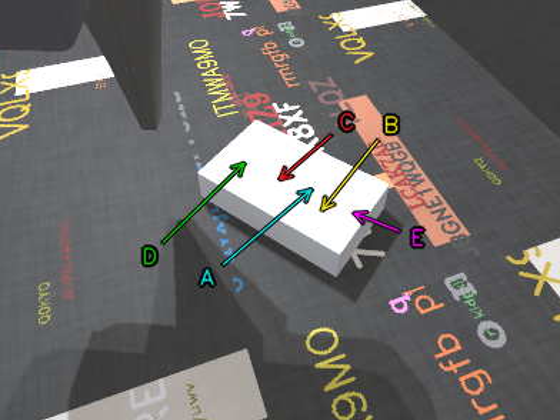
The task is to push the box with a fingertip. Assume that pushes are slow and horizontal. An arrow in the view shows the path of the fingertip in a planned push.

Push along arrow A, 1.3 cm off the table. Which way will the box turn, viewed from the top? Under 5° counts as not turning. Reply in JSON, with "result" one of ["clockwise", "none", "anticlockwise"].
{"result": "anticlockwise"}
